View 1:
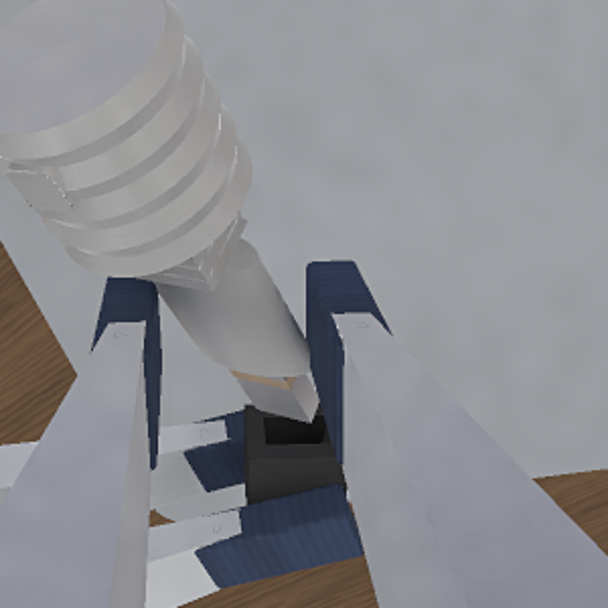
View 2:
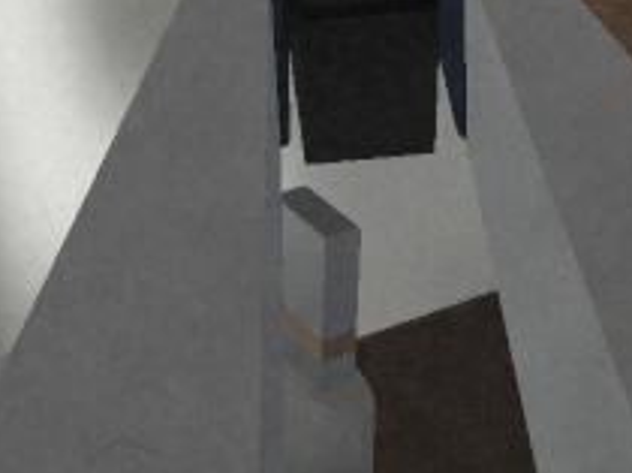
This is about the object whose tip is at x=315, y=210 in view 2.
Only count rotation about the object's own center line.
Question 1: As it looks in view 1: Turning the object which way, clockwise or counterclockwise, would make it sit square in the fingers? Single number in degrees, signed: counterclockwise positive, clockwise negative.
27
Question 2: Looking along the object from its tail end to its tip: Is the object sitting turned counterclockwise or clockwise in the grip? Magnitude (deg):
clockwise, 27°
